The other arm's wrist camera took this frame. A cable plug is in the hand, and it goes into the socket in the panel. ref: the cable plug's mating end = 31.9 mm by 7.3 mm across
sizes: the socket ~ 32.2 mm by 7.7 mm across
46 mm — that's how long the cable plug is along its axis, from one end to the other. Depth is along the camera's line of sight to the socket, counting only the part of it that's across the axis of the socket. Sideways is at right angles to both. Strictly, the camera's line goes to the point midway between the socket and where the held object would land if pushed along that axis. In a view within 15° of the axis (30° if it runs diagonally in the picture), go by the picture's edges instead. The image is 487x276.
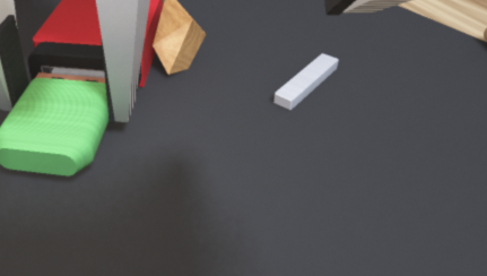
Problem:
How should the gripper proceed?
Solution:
It's lined up and straight, so guide it straight in.
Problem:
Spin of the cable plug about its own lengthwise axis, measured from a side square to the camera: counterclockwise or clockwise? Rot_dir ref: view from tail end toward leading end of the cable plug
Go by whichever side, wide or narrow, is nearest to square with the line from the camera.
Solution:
counterclockwise
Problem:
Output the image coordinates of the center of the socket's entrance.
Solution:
[80, 77]
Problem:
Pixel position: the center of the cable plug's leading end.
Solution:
[78, 82]
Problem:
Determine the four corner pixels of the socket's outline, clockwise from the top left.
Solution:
[42, 66], [118, 72], [120, 88], [44, 82]
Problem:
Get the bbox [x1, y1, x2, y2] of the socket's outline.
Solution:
[42, 66, 120, 88]
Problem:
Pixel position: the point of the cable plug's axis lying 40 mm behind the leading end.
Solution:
[42, 150]
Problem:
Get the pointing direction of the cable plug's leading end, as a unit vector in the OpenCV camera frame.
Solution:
[0.18, -0.58, 0.80]
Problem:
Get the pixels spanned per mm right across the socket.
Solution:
2.5
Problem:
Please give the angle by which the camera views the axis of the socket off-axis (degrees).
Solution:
38.7°
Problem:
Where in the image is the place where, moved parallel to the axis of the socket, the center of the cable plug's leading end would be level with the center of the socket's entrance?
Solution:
[80, 77]
